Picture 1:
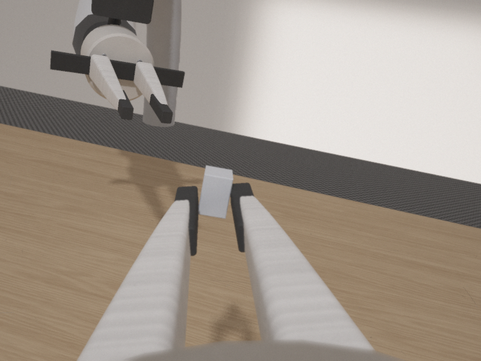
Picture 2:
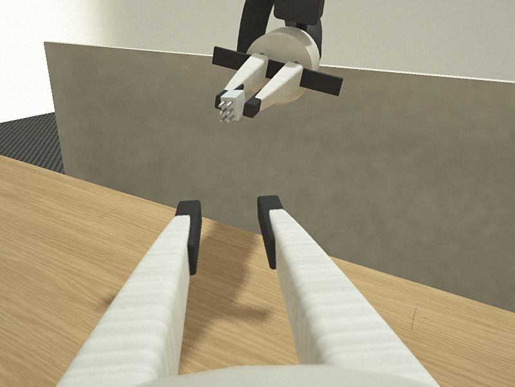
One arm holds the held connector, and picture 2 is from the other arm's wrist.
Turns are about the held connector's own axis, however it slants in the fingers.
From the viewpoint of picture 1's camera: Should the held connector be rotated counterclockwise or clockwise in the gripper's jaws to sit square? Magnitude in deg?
Counterclockwise, 13°
